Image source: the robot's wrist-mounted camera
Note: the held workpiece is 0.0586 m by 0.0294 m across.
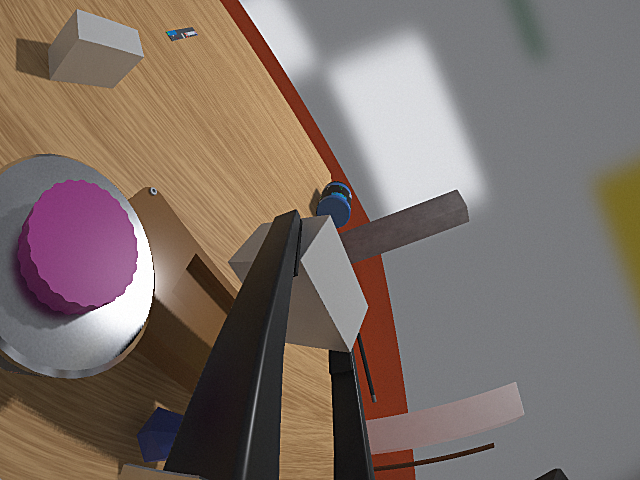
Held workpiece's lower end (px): (272, 286)
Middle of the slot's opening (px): (217, 307)
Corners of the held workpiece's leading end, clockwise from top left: (261, 223), (306, 303), (284, 342), (227, 262)
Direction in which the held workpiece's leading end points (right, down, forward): [-0.84, 0.07, 0.54]
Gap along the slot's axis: 49.8 mm
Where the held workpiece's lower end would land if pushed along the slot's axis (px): (205, 307)
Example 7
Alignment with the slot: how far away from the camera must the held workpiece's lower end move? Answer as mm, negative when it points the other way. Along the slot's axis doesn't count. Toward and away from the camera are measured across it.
10.4
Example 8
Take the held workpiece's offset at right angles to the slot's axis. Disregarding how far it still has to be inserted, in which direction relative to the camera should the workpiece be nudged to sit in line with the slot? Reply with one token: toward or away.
away
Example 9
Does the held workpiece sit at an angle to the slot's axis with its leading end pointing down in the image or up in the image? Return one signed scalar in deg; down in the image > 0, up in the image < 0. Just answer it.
-15
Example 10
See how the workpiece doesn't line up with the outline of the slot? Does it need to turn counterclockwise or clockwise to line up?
counterclockwise
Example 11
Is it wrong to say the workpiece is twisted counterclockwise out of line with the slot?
Yes
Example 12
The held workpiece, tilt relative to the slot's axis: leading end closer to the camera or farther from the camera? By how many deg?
Farther, 13 degrees
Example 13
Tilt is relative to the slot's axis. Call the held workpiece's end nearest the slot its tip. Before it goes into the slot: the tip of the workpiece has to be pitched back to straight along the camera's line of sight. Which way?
Toward the lens
